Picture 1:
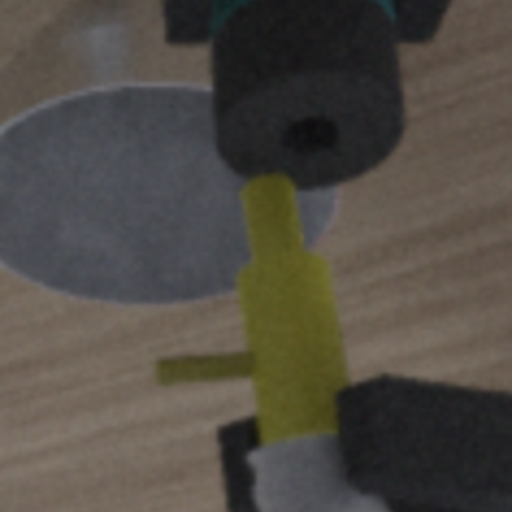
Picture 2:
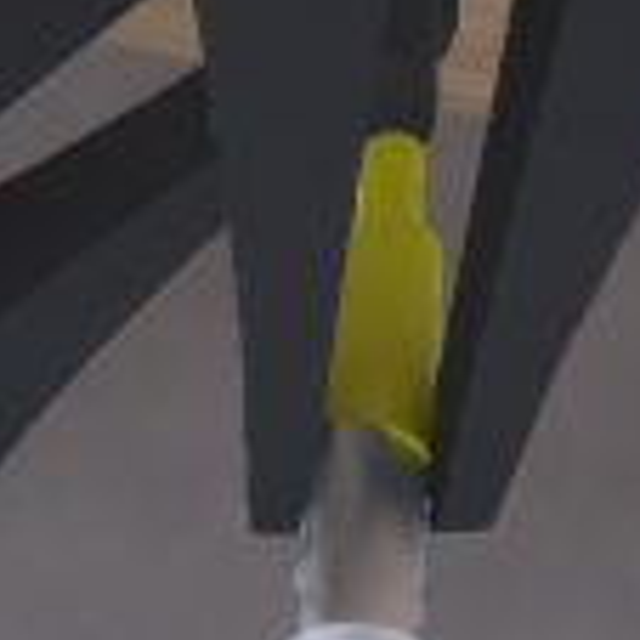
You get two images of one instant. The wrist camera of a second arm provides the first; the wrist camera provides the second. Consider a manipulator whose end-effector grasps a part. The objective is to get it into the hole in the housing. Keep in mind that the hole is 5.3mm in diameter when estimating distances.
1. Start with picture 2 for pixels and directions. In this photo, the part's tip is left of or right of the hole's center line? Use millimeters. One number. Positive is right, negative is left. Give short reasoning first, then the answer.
Tip at x=392, y=155, hole at x=322, y=123
Gap along the axis ≈ 2.6 mm
Pushed straight in, it lands at x=394, y=123
Its miss has a component of 72.1 px right
Scale that way ≈ 13.36 px/mm
Offset = 72.1 / 13.36 = 5.4 mm
Answer: 5.4
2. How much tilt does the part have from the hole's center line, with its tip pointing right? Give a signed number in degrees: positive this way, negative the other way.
1
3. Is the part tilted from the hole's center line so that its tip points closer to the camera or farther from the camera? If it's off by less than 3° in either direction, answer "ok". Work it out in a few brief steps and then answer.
Tip at x=392, y=155
30 mm back along its center line: x=366, y=508
If it were straight, that would be at x=372, y=534
The difference has a component of 23.0 px closer to the camera
At about 6.45 px/mm, that's 23.0 / 6.45 = 3.6 mm
Its rear end leans asin(3.6 / 30) = 7° that way, so its tip points farther from the camera
Answer: farther
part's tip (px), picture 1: x=267, y=188
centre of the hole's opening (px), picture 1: x=310, y=137
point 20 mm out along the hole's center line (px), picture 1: x=325, y=330
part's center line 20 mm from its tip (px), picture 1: x=301, y=385
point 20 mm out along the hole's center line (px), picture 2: x=307, y=371
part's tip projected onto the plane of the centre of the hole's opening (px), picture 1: x=265, y=164
